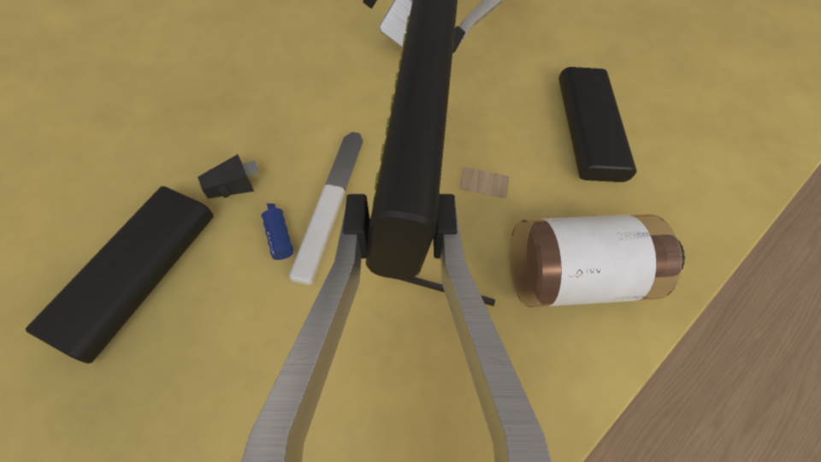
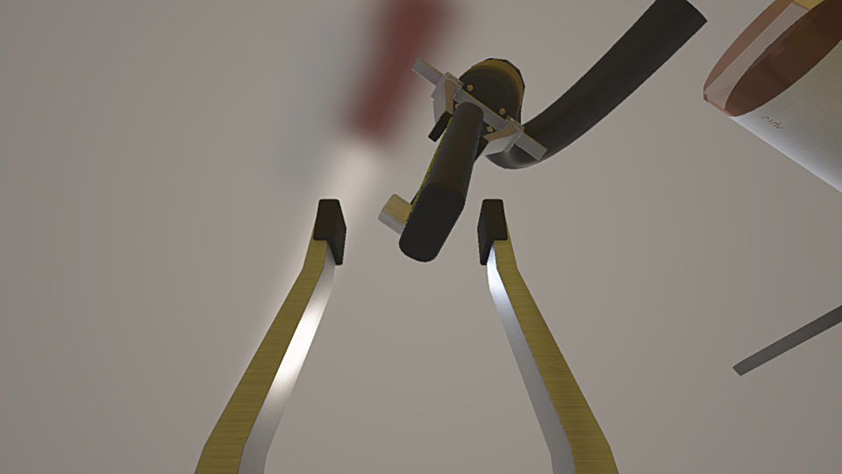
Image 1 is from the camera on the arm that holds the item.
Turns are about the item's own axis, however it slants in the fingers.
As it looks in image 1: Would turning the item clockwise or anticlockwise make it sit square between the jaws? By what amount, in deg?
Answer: 8° anticlockwise

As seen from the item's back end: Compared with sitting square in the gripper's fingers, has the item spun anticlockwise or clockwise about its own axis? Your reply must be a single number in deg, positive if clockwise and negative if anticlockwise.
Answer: 8

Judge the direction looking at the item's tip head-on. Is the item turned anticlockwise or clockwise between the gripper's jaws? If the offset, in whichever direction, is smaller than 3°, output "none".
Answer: anticlockwise
